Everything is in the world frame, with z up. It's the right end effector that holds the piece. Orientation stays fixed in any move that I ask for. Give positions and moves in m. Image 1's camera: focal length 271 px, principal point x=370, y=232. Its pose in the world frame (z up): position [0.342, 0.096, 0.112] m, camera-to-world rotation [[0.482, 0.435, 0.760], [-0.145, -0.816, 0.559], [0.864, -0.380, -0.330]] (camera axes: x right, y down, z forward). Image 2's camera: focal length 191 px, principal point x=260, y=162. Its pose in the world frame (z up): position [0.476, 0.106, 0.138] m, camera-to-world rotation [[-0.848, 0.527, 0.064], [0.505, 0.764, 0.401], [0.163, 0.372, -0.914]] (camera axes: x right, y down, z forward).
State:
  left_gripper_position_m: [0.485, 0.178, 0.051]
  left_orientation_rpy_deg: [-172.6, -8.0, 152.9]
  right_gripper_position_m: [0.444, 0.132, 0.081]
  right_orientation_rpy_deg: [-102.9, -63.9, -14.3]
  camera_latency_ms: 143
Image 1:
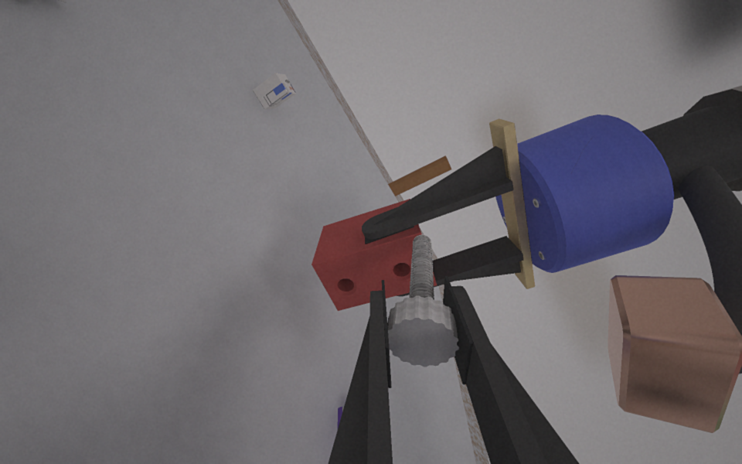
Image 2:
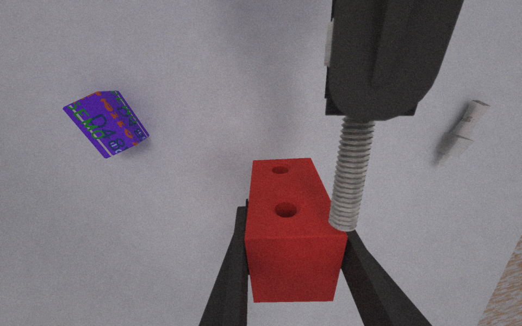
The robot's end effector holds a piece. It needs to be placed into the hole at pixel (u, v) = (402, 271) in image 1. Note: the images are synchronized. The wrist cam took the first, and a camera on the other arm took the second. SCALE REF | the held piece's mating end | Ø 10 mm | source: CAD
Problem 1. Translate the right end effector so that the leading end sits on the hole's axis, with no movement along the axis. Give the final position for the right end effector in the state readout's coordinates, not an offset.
[0.458, 0.123, 0.062]

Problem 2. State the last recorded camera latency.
143 ms
